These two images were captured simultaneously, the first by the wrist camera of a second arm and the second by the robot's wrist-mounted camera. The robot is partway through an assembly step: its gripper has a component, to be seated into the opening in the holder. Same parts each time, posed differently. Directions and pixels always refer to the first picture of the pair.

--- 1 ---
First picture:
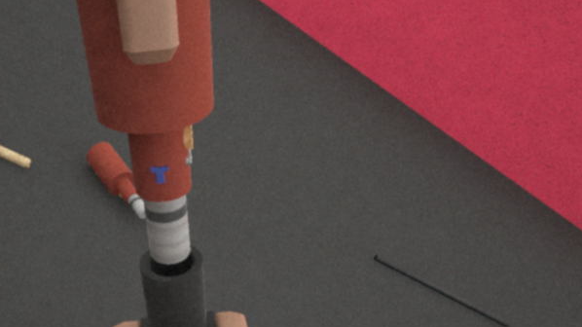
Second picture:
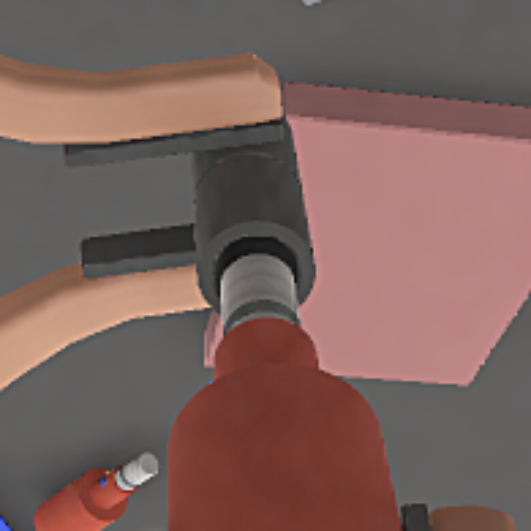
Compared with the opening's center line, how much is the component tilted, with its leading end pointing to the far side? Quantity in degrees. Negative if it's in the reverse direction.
0.0
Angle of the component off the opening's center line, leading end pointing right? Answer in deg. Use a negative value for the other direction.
0.0
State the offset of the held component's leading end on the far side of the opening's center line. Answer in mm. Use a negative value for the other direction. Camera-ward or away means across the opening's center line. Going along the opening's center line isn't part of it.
0.0

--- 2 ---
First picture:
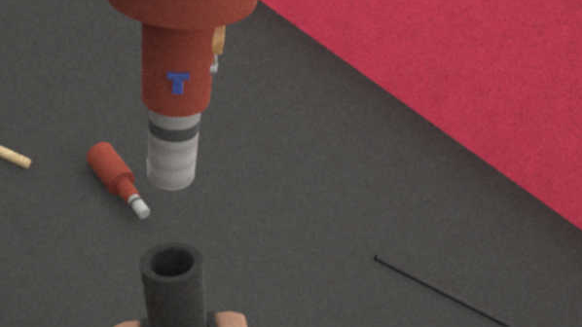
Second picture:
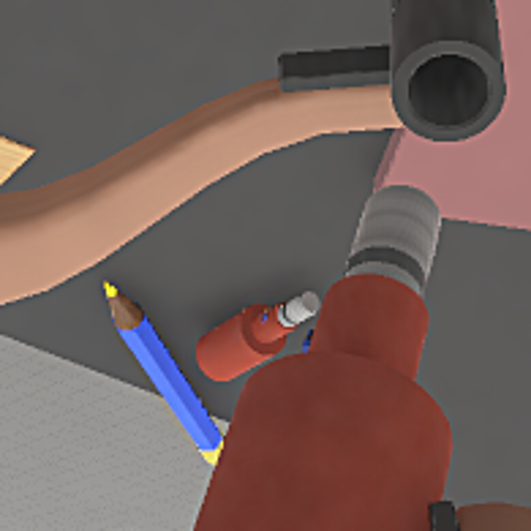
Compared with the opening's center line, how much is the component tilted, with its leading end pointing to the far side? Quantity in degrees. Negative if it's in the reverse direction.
10.7
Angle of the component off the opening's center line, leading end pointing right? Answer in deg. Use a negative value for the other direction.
-6.8
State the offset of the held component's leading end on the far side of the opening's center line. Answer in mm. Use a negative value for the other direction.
-4.6

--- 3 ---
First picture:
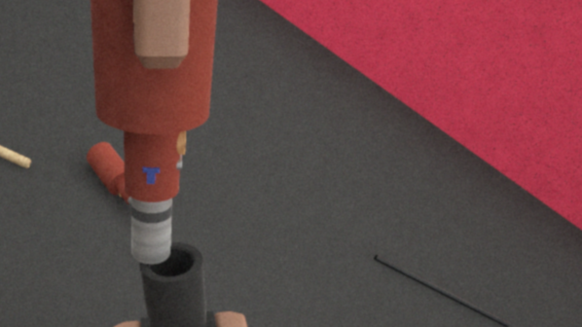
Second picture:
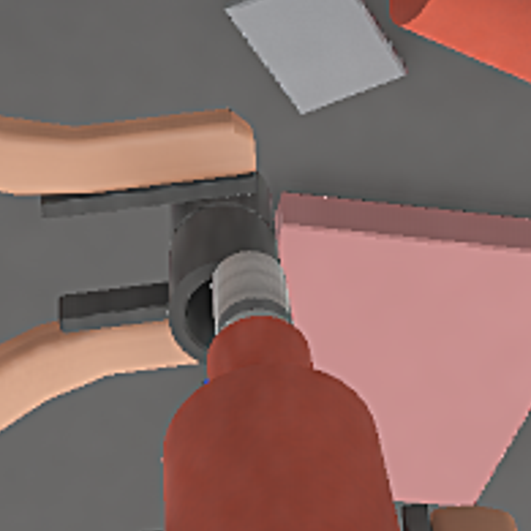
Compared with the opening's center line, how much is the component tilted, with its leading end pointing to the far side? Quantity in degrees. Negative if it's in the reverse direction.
-1.0
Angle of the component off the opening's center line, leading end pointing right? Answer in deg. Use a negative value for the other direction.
-6.8
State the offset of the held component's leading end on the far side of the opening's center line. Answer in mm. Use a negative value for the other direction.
2.4

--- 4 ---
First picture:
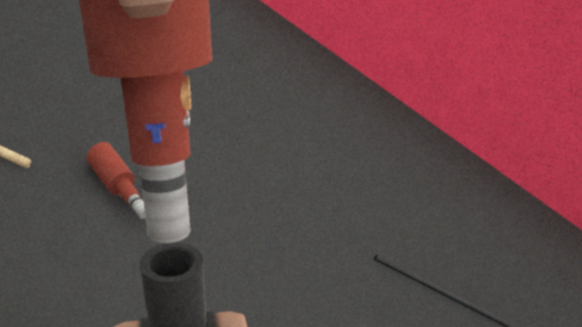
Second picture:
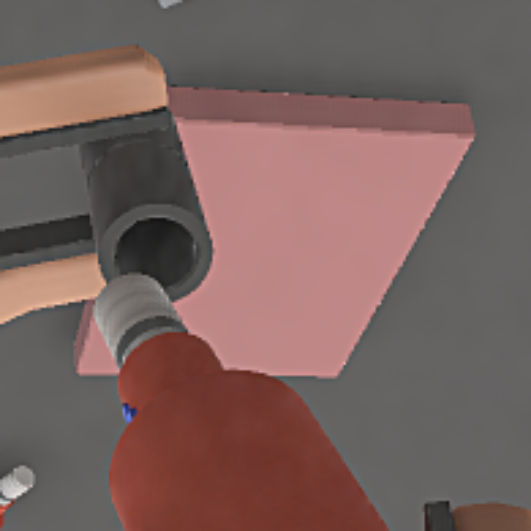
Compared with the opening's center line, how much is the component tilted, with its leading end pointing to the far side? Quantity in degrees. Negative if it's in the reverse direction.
-9.1
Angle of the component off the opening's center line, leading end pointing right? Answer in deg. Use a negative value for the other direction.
0.0
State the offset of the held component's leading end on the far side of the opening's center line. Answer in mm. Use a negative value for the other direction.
-3.5

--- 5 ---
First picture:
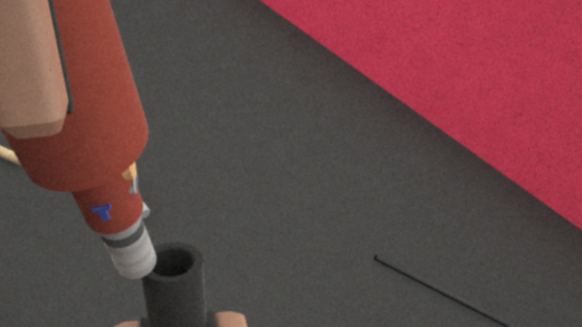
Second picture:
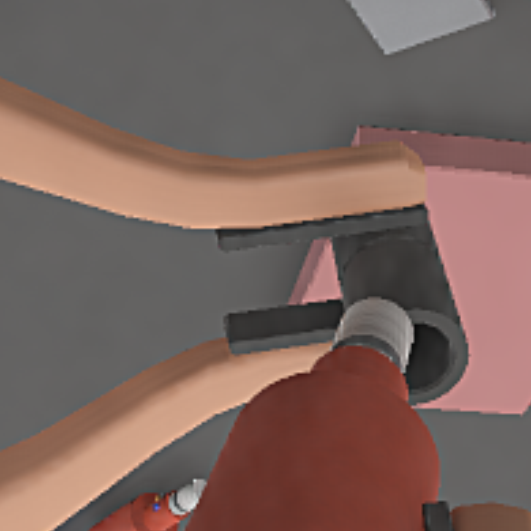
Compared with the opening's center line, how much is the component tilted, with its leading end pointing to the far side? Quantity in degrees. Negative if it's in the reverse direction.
13.8
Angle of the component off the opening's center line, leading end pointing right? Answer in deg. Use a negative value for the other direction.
8.7
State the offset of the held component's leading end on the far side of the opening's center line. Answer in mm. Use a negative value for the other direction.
-3.4
